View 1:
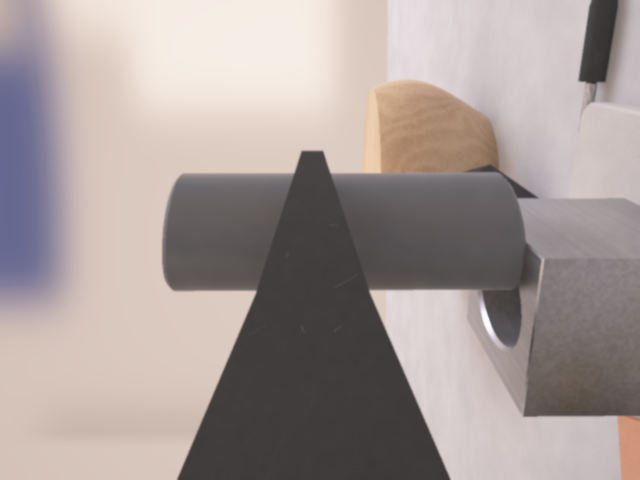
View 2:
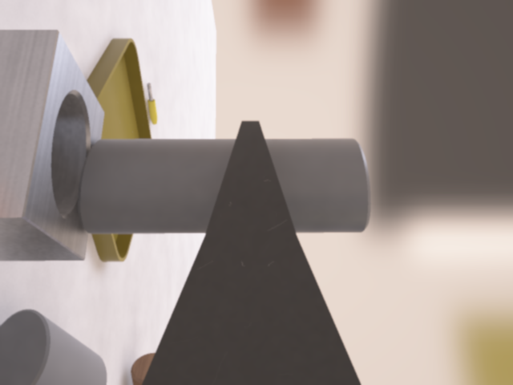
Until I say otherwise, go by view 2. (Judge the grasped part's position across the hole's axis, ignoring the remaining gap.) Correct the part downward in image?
No

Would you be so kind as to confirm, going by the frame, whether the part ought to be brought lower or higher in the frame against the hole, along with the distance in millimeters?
Higher, 9 mm

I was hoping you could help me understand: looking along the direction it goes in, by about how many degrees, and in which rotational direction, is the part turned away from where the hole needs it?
25° clockwise

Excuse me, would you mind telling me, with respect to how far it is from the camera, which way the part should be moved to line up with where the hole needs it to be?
Nearer the camera
